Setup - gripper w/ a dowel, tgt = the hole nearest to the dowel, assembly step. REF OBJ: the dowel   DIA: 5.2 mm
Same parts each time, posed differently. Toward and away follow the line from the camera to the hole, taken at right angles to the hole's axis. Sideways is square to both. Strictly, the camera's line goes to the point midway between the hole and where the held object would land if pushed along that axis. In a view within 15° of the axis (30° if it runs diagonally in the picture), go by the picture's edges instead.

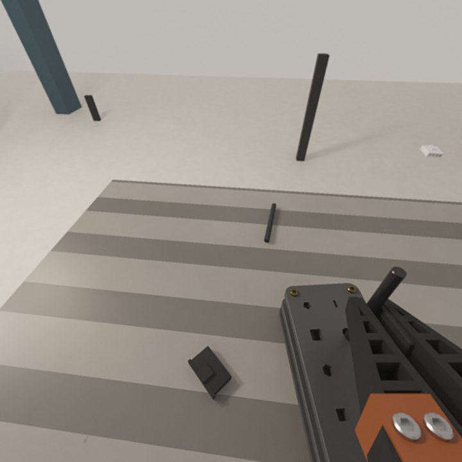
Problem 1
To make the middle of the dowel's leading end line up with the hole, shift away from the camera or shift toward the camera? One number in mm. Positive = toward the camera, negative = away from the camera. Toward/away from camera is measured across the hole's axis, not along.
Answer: -2.9
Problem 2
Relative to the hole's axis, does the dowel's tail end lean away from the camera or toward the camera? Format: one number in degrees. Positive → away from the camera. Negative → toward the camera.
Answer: 2
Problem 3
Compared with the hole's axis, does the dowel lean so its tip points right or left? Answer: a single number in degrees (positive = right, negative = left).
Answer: 2
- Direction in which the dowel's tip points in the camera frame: [-0.01, 0.75, 0.66]

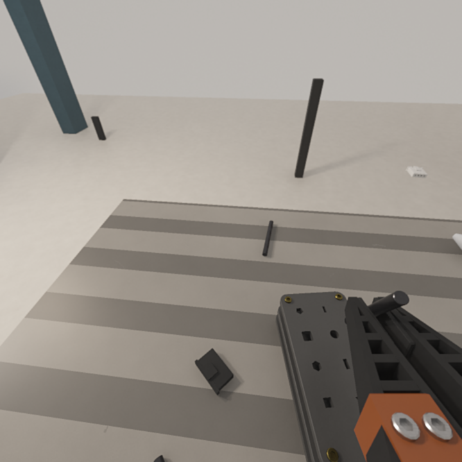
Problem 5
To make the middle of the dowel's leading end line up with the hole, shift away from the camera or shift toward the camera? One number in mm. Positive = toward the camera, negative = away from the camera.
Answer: -1.9
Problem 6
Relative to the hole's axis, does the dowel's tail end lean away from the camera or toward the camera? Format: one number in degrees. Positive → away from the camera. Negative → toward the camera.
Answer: -19
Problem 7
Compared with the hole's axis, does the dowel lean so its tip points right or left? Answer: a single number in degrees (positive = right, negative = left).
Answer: -10
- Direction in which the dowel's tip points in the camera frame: [0.10, 0.49, 0.87]

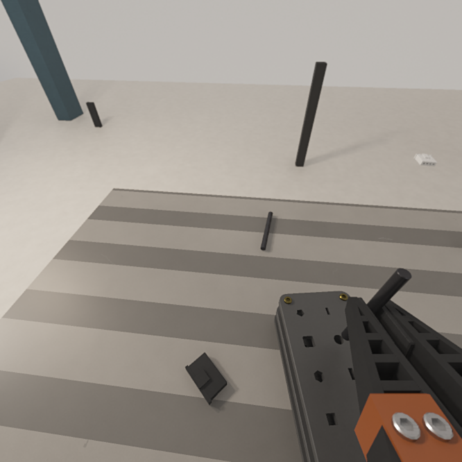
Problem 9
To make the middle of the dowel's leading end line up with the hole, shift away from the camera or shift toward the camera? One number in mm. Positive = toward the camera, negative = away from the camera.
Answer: -1.6
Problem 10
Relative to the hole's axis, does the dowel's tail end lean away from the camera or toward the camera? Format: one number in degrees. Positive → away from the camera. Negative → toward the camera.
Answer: 3
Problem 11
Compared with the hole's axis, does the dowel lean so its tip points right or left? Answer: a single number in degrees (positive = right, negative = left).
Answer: -2
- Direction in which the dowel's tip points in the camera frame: [-0.07, 0.73, 0.68]

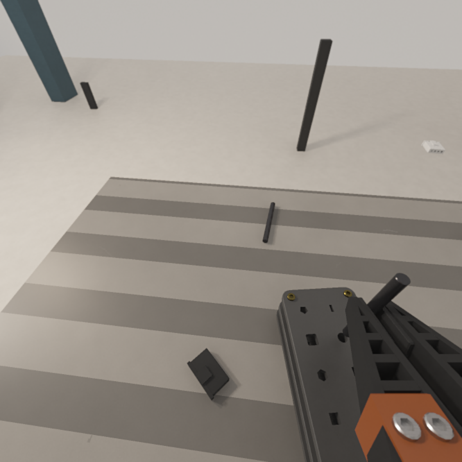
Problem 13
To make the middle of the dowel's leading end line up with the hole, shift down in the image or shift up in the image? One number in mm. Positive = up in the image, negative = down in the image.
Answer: -0.1
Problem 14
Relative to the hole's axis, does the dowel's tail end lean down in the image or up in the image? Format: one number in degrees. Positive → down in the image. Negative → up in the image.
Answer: 0
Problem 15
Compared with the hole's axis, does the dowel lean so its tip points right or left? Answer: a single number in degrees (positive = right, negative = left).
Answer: 0
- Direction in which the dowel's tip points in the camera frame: [-0.01, 0.68, 0.73]

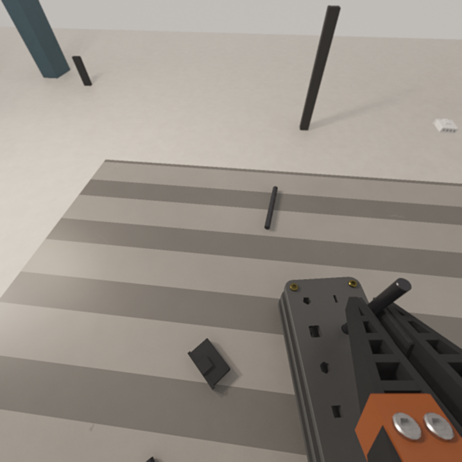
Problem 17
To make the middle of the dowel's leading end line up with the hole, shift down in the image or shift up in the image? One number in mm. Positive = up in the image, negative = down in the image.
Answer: 0.1
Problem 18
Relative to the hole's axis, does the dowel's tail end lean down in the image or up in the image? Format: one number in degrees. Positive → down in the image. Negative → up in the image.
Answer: 0
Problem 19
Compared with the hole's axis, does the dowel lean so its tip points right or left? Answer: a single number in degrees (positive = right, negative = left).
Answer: 0
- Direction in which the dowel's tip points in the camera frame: [0.00, 0.63, 0.78]

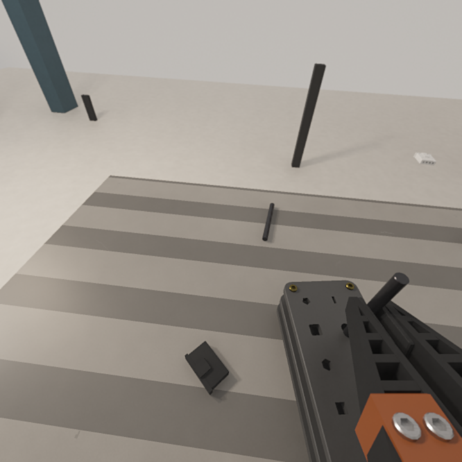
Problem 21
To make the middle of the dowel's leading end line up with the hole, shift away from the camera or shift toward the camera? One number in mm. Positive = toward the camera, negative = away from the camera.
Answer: -2.1
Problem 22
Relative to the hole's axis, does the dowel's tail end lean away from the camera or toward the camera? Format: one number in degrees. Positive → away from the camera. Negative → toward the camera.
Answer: -4
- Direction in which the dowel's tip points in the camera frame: [0.00, 0.69, 0.73]

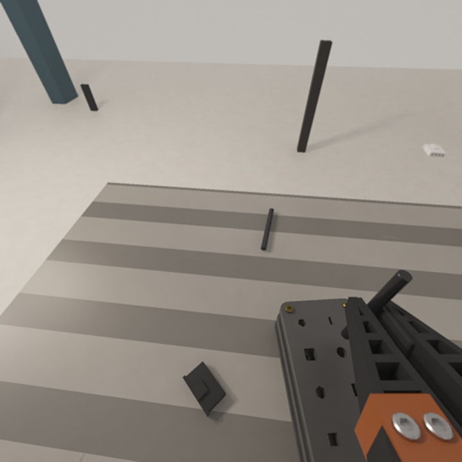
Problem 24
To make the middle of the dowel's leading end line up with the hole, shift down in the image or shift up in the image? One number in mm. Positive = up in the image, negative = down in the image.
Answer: -5.9
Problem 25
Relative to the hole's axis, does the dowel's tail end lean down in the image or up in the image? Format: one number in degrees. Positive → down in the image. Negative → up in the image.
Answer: -2
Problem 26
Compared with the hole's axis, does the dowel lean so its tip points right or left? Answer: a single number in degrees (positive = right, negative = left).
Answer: -4
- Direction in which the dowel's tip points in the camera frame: [-0.06, 0.72, 0.70]

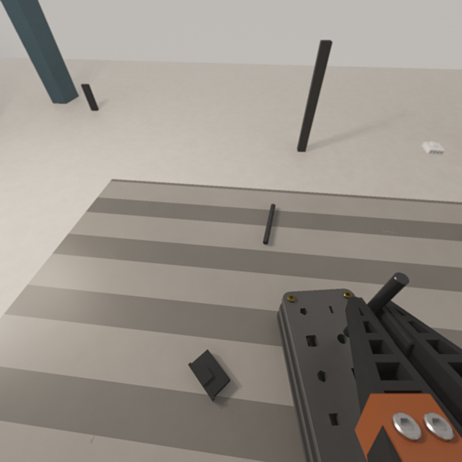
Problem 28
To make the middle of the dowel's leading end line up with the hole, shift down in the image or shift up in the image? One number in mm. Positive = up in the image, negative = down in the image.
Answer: 0.0
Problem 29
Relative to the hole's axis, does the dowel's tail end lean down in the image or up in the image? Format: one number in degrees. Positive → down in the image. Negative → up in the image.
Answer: 0
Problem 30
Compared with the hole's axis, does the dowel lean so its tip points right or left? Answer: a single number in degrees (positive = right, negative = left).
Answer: 0
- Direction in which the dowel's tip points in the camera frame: [0.00, 0.69, 0.73]
